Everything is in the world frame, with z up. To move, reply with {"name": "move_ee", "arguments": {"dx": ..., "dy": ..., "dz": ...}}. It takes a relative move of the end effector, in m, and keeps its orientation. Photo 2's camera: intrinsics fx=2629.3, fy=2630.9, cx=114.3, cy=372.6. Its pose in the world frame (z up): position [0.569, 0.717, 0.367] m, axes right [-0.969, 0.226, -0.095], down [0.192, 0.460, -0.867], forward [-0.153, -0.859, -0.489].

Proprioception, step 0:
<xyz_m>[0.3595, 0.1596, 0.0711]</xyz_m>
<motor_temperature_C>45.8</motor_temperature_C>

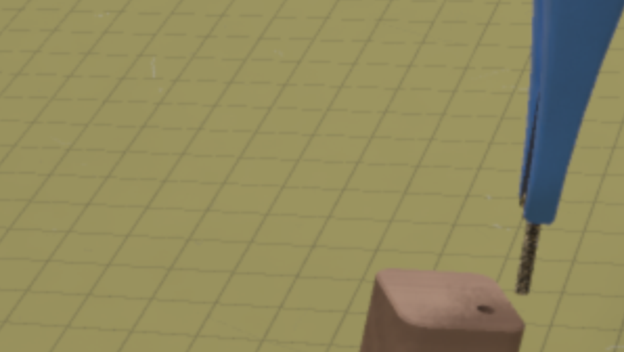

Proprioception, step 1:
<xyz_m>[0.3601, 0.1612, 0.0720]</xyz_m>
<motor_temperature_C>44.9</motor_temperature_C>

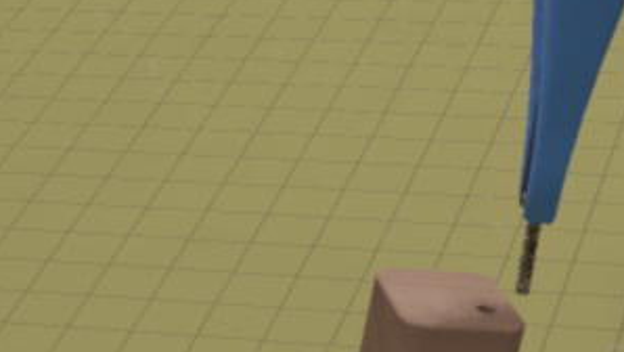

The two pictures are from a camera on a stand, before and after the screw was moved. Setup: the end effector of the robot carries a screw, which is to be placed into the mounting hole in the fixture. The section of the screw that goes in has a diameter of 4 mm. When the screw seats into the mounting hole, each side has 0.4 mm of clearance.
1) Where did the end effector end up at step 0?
[0.3595, 0.1596, 0.0711]
